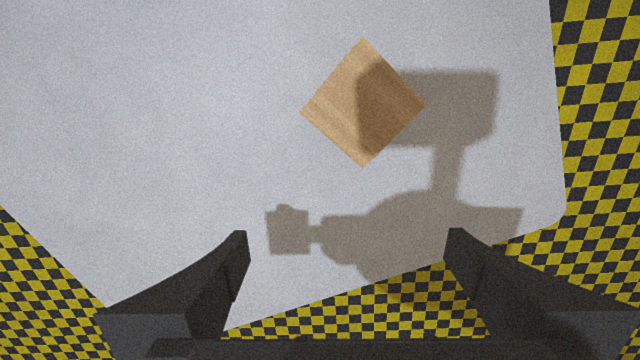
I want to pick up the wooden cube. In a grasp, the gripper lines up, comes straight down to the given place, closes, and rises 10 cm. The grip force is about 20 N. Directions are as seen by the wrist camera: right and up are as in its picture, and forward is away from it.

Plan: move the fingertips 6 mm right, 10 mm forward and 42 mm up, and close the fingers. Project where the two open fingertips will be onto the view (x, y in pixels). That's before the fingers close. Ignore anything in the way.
(265, 162) and (446, 158)

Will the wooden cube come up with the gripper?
No
